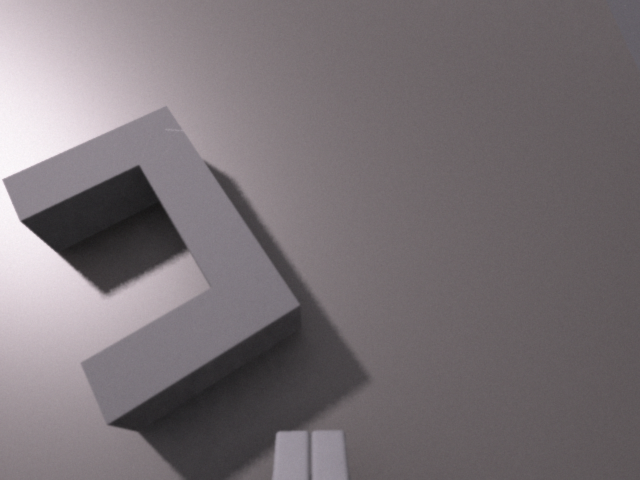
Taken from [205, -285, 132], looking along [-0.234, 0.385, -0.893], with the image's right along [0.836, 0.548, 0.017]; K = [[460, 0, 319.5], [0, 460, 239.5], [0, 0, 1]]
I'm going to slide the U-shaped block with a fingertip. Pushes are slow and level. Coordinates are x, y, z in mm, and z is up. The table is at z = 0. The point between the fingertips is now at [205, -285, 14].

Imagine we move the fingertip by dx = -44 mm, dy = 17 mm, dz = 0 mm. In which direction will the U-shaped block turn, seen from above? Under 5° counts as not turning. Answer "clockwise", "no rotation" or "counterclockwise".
no rotation

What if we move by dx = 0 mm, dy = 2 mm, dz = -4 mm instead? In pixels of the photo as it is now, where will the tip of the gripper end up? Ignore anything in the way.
[316, 464]

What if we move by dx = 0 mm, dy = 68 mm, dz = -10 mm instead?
[434, 263]
